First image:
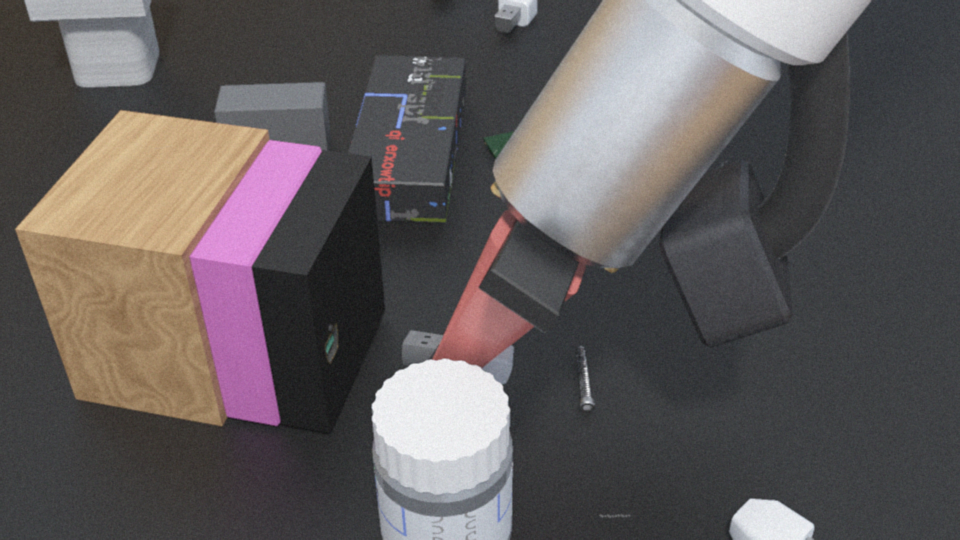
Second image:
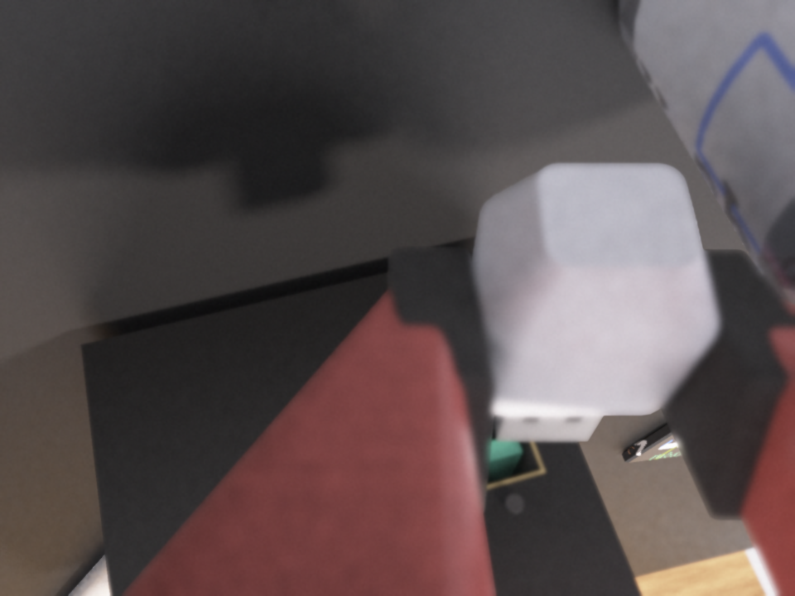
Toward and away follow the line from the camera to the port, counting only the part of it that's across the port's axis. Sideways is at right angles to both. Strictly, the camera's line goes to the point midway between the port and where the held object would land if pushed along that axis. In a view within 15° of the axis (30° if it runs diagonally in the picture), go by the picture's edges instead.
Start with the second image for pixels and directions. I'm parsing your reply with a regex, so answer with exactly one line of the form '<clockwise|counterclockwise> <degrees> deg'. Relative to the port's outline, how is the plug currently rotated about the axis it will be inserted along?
clockwise 16 deg
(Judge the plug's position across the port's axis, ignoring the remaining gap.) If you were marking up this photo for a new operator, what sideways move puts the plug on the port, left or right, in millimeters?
Left, 2 mm
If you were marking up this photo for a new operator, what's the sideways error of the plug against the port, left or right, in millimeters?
Right, 2 mm
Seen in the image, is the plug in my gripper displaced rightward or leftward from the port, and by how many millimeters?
Rightward, 2 mm
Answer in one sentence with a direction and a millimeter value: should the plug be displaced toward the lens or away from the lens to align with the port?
It should be displaced 3 mm away from the lens.
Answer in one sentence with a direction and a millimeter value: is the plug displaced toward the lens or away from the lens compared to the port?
It is displaced 3 mm toward the lens.
